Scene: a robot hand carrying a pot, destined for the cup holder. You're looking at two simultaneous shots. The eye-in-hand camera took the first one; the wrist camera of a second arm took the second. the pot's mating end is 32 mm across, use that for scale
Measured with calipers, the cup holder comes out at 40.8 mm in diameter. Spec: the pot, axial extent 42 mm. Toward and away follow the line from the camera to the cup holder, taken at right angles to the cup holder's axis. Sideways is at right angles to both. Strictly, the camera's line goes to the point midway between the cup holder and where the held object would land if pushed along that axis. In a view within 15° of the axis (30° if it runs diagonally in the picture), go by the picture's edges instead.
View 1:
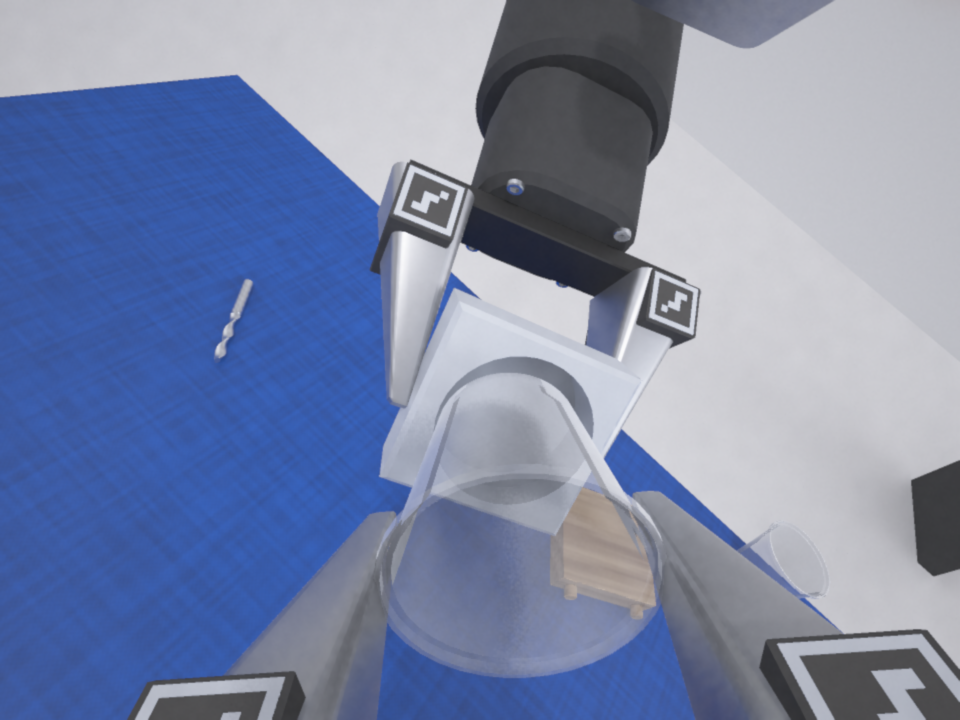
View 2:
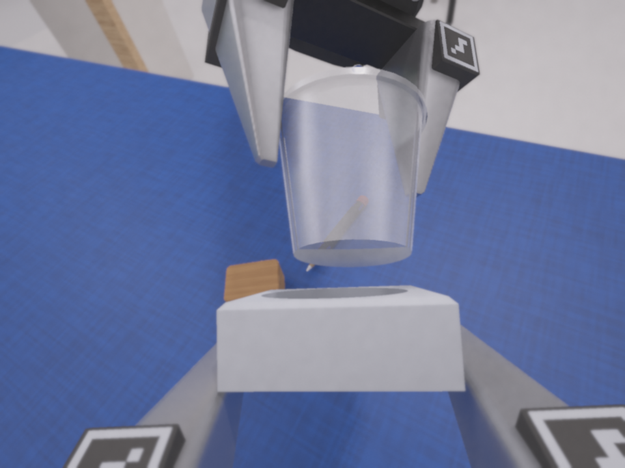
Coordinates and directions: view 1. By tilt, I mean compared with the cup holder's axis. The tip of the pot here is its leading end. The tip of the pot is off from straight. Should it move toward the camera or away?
away
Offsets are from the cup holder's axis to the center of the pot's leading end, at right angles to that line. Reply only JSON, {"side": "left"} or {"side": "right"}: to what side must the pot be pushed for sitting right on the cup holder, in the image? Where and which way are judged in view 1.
{"side": "right"}
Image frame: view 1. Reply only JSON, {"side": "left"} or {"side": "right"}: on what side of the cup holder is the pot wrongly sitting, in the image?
{"side": "left"}
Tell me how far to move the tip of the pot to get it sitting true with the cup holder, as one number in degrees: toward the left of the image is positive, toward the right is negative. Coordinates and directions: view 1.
9°
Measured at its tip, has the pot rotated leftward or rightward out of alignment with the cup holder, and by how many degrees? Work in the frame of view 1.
Rightward, 9°
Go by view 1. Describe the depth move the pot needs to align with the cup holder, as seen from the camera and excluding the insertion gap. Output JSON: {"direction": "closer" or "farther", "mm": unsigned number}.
{"direction": "farther", "mm": 6.0}
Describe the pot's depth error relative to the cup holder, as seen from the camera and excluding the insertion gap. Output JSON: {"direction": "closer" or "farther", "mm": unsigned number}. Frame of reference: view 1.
{"direction": "closer", "mm": 6.0}
